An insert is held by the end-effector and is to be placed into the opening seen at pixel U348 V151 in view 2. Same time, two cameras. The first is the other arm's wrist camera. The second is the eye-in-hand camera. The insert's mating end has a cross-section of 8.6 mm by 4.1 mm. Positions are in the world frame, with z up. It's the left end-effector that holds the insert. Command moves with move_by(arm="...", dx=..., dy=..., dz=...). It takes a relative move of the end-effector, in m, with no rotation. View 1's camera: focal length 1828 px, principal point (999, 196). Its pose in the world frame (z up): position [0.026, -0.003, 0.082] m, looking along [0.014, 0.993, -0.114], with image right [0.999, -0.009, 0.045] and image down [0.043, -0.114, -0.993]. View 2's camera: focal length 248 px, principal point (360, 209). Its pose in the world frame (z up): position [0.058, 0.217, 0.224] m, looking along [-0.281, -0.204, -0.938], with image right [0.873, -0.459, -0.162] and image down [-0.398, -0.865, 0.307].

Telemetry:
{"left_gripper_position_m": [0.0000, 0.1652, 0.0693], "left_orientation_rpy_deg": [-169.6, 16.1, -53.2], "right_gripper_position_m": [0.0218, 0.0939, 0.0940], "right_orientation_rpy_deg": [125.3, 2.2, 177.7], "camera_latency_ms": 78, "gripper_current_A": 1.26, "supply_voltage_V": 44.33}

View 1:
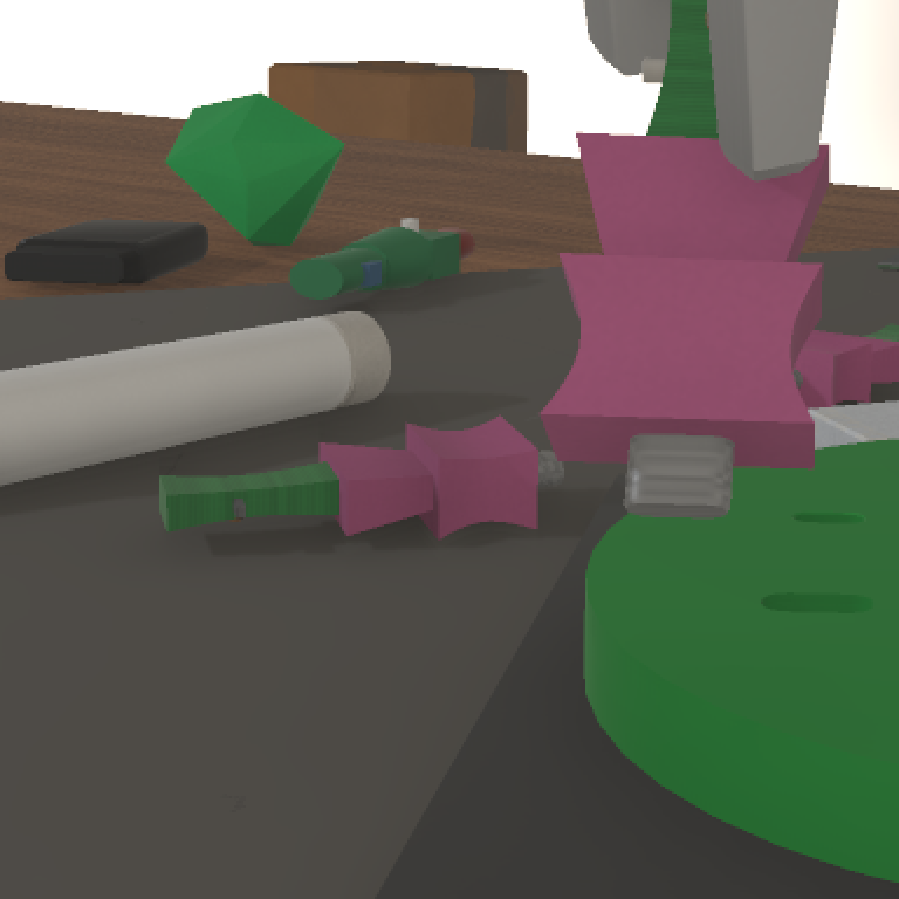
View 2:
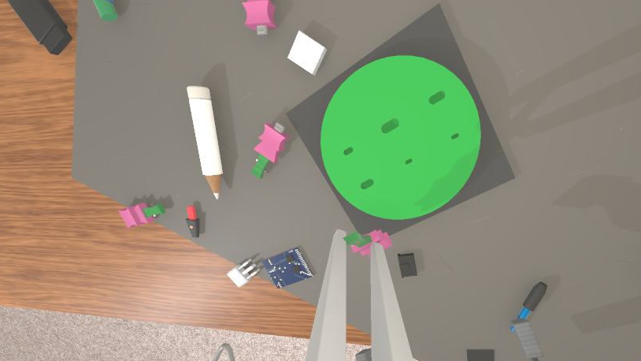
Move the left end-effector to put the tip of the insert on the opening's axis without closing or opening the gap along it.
move_by(arm="left", dx=0.0066, dy=0.0791, dz=0.0000)
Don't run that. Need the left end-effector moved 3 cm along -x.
move_by(arm="left", dx=-0.0300, dy=0.0000, dz=0.0000)
